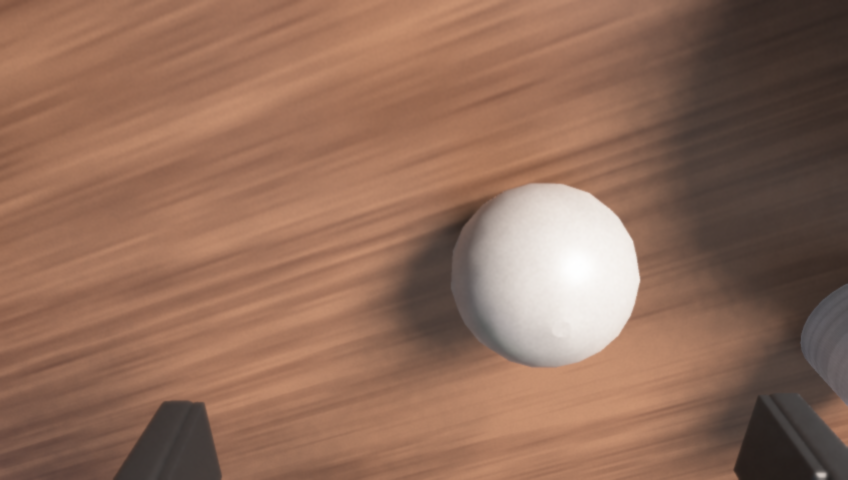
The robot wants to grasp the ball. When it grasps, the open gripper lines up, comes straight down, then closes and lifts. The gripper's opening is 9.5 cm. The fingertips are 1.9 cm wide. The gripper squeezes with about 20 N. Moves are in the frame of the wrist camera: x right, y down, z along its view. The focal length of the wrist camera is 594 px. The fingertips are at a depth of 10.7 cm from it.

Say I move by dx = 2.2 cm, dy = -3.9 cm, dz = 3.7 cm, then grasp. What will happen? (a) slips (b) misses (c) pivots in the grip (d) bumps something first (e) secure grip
a

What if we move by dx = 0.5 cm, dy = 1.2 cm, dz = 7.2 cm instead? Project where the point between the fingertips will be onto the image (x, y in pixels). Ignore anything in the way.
(472, 396)
